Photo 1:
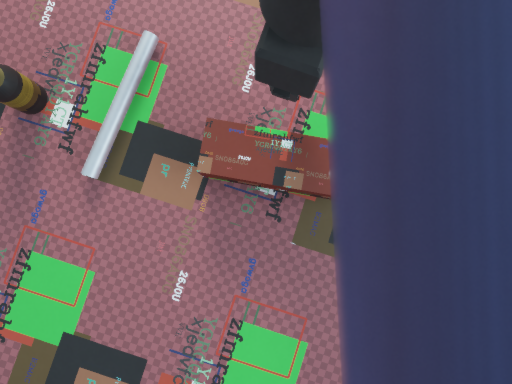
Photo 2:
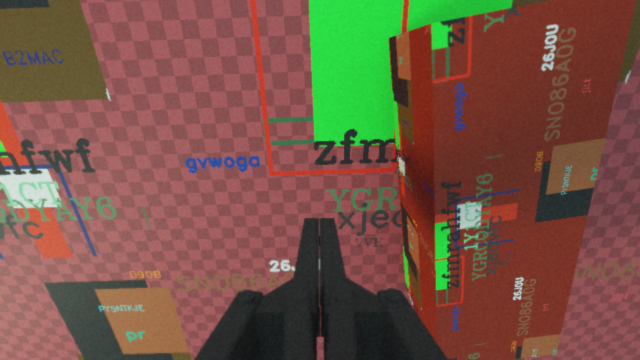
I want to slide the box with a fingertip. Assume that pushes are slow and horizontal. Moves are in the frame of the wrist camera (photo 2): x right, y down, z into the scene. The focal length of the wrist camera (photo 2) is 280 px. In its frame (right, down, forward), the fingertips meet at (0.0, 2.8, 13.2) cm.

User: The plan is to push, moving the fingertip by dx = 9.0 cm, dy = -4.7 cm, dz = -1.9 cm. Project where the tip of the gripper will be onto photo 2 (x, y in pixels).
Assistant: (542, 133)

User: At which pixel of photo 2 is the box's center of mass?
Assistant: (474, 199)

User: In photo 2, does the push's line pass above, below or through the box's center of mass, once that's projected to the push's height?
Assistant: Above it

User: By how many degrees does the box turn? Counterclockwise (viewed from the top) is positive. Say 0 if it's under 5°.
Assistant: -35

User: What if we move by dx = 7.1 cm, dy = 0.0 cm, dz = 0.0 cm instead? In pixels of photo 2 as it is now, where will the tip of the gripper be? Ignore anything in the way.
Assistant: (471, 239)

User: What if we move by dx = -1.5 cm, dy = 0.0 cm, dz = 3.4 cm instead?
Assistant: (294, 227)
